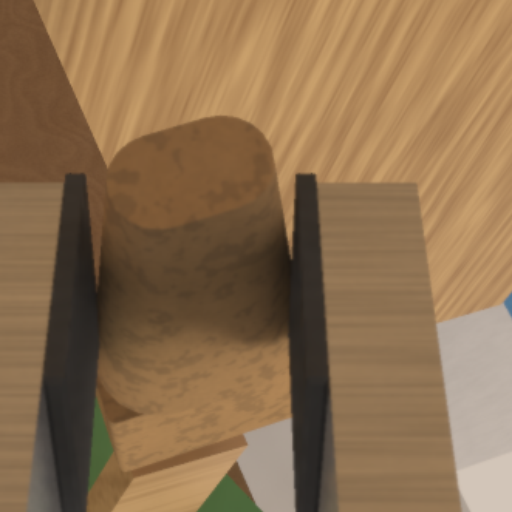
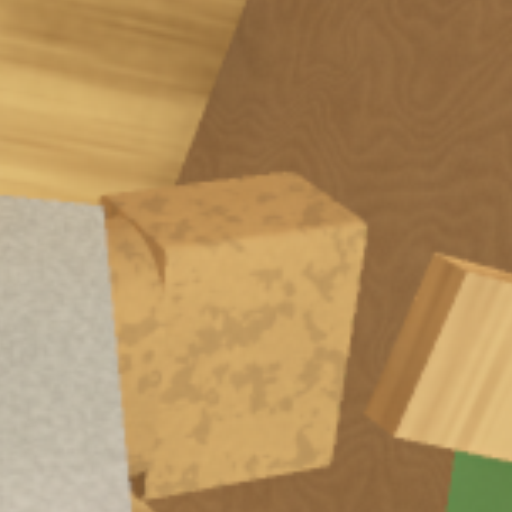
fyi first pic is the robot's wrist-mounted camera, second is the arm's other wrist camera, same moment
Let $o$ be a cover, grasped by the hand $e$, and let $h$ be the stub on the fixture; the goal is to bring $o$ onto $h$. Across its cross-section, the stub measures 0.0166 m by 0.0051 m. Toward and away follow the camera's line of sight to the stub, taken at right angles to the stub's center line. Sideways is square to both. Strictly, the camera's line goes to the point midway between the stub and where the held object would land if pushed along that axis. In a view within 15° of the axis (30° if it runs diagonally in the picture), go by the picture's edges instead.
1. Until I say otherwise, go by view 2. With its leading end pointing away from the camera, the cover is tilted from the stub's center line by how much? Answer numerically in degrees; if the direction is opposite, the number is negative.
-4
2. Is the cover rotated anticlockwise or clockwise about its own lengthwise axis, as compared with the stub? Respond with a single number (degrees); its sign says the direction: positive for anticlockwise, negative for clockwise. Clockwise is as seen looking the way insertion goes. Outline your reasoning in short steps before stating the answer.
Across its leading end, its midline runs from (295, 434) to (329, 194)
Matched to the stub, that would run from (300, 438) to (324, 191)
So it's rolled about 4° clockwise
Answer: -4
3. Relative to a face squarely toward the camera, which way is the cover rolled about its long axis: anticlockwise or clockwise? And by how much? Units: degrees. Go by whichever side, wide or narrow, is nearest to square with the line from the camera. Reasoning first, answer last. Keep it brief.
Across its leading end, its midline runs from (295, 434) to (329, 194)
Square to the camera, that would run from (333, 452) to (290, 186)
So it's rolled about 31° clockwise
Answer: Clockwise, 31°
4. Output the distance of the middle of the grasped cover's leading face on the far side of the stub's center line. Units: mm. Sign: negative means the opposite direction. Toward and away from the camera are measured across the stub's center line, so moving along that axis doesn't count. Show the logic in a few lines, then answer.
View 2: leading end at (312, 318), stub at (414, 344)
View 1: leading end at (200, 395), stub at (184, 443)
Let g be the gap along the axis, d the offset away from view 2's camera, and s the offset downward in view 2
s ≈ -0.1 mm
In view 2 it looks 9.2 mm out along the axis: 0.76 g + 0.65 d = 9.2
In view 1 it looks -1.8 mm across the axis (right is positive): -0.93 d - 0.37 s = -1.8
Solving: g = 10.4 mm, d = 2.0 mm
Answer: +2.0
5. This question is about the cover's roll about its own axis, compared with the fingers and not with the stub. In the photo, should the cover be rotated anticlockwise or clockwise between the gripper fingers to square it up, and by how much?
It should be rotated 19° clockwise between the fingers.
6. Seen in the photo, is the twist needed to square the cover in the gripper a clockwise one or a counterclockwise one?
It's a clockwise twist.
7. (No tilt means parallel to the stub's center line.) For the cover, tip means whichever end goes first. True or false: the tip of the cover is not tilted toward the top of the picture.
False
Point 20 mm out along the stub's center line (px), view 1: (234, 372)
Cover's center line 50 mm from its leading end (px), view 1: (192, 217)
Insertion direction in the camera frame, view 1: [-0.31, 0.54, 0.78]
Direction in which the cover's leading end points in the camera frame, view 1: [0.00, 0.43, 0.90]
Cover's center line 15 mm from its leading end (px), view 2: (164, 342)
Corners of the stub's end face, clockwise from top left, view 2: (434, 252), (467, 271), (394, 436), (364, 413)
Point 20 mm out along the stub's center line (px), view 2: (238, 302)
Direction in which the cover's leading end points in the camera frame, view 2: [0.94, -0.14, 0.32]
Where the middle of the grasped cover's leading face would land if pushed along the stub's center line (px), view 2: (400, 340)
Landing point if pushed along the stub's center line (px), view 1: (176, 431)
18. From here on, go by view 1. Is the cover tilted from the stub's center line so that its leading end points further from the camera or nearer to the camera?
Further
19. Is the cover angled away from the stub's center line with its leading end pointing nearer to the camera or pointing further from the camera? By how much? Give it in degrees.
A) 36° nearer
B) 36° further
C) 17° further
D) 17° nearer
C
